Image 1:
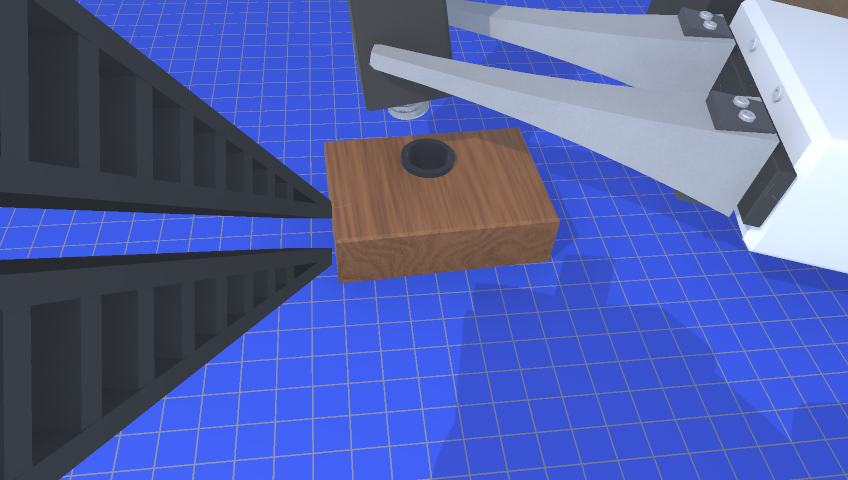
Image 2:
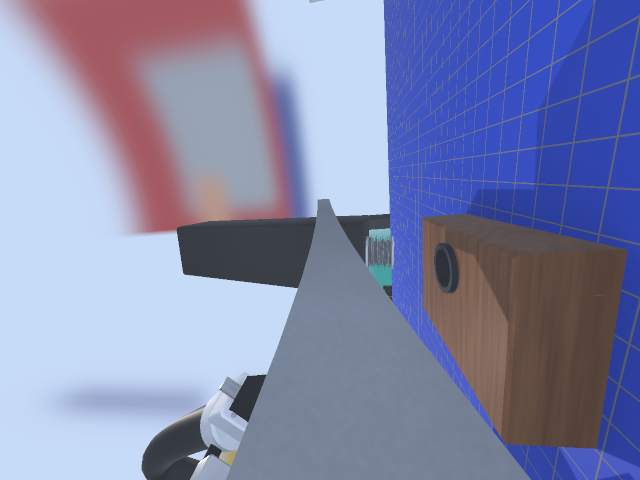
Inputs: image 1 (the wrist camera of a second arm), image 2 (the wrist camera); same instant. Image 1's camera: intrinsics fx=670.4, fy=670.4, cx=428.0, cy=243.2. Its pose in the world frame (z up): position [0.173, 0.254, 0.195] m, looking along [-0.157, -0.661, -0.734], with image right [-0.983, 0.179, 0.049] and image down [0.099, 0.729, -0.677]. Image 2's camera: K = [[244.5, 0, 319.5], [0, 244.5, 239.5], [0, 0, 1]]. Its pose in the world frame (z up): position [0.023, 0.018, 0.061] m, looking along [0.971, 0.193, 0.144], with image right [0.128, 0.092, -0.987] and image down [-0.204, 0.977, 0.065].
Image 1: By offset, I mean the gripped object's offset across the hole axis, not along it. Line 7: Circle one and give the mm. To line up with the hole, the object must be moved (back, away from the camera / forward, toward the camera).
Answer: Forward, toward the camera, 4 mm
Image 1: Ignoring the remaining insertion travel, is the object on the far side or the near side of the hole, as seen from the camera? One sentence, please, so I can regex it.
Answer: It is on the far side.
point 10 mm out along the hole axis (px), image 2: (417, 269)
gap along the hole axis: 1.9 cm
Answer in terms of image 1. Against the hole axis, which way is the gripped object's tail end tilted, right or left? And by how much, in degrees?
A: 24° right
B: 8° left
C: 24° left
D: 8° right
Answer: B
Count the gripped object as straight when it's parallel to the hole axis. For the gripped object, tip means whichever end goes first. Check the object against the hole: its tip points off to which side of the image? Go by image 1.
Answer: Right
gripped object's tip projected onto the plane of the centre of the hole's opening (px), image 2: (436, 250)
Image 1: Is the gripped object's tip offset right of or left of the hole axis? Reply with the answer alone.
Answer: left
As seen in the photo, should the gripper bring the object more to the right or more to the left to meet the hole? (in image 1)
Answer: It should bring it more to the right.
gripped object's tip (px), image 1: (408, 108)
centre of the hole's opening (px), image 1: (427, 155)
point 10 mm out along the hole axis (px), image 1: (429, 135)
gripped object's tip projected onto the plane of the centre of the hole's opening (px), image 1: (407, 147)
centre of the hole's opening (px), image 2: (442, 267)
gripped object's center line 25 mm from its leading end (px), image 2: (340, 251)
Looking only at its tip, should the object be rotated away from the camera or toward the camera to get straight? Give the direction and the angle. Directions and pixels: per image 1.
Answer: Away from the camera, 2°
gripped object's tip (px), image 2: (393, 252)
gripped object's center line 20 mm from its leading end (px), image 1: (402, 61)
